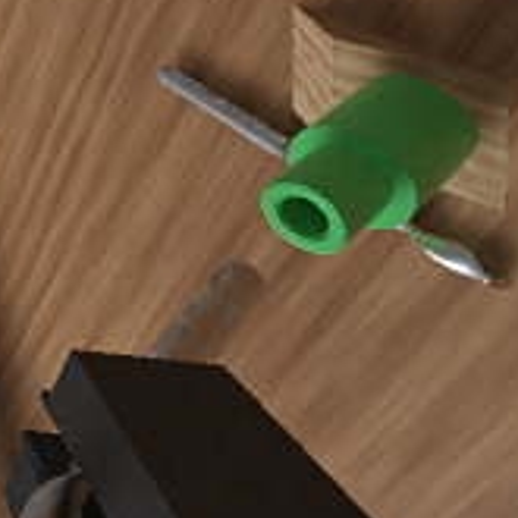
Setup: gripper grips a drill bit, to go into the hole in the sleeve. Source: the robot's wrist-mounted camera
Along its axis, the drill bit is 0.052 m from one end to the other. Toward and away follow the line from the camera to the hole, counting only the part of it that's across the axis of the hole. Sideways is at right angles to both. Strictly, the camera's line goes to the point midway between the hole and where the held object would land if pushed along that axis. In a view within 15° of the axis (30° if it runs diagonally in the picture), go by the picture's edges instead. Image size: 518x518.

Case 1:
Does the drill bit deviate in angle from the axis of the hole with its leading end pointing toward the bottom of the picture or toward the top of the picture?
Up
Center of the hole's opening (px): [303, 216]
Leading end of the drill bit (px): [245, 275]
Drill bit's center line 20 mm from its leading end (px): [165, 376]
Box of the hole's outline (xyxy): [279, 196, 327, 237]
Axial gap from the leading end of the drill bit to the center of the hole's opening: 17 mm
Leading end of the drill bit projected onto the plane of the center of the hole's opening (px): [308, 220]
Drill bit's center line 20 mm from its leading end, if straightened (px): [154, 354]
